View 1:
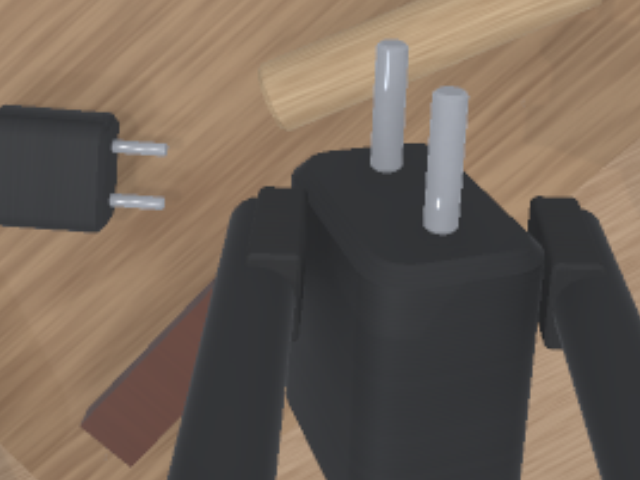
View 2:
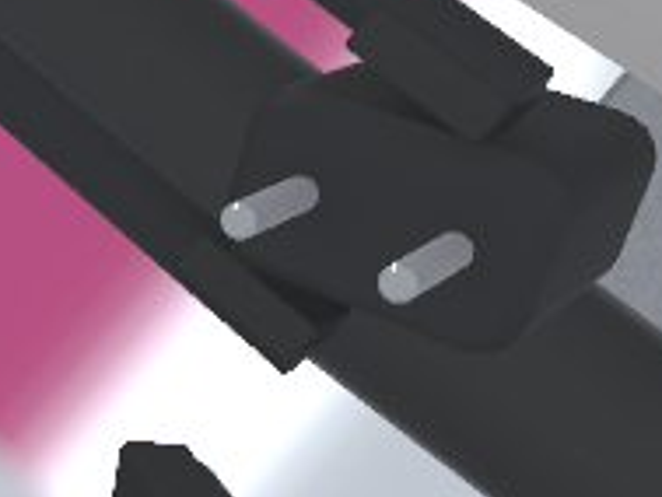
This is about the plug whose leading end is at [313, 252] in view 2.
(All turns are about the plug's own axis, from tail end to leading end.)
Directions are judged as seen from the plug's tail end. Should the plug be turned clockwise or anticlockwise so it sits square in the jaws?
anticlockwise
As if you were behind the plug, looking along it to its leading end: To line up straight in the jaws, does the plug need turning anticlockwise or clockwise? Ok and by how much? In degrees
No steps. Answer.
anticlockwise, 20 degrees
